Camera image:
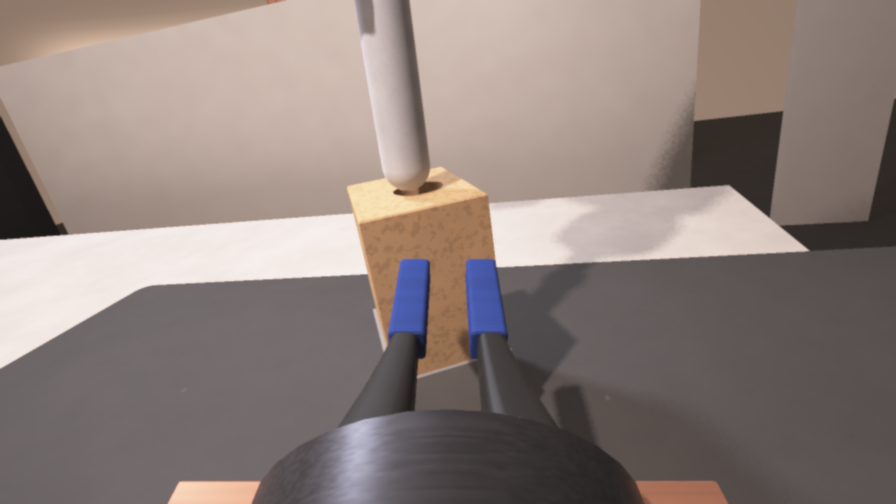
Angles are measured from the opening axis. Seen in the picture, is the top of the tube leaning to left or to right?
right

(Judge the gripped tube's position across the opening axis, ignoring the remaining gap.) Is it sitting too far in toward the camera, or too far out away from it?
Too far in toward the camera

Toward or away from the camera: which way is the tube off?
Toward the camera

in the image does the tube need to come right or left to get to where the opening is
right

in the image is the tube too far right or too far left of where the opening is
too far left
